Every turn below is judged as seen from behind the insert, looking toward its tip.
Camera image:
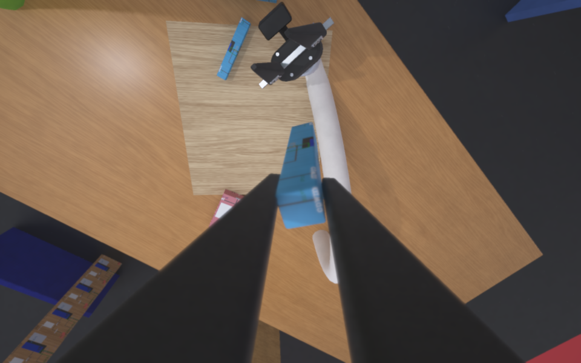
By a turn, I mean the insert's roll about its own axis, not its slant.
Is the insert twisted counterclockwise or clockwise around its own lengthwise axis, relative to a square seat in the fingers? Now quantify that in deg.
Counterclockwise, 18.3 degrees
